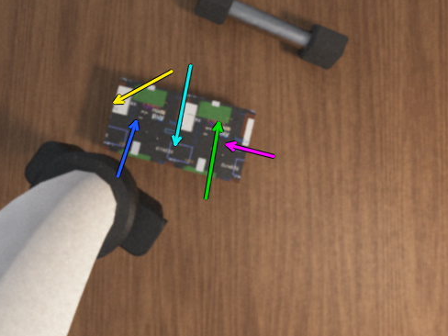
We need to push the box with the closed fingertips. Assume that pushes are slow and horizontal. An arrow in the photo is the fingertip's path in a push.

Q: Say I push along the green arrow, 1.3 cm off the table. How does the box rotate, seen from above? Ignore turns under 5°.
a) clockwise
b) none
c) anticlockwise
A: c
